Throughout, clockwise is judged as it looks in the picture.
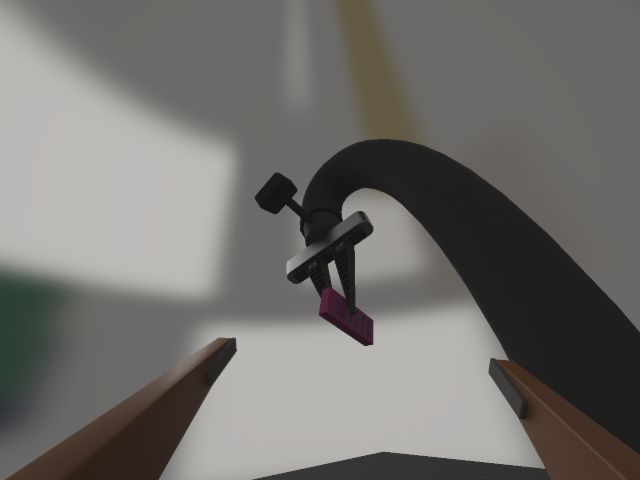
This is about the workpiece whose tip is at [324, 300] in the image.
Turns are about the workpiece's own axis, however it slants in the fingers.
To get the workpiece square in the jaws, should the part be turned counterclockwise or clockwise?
Counterclockwise

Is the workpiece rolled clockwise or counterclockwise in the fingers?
Clockwise
